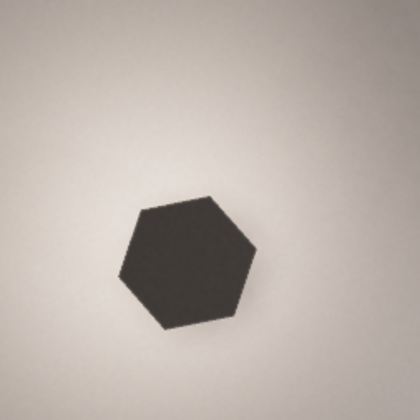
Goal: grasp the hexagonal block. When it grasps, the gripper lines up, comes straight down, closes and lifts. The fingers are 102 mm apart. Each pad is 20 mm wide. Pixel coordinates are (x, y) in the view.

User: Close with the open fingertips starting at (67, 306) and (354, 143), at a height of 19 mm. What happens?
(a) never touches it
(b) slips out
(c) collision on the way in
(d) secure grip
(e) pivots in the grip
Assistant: d
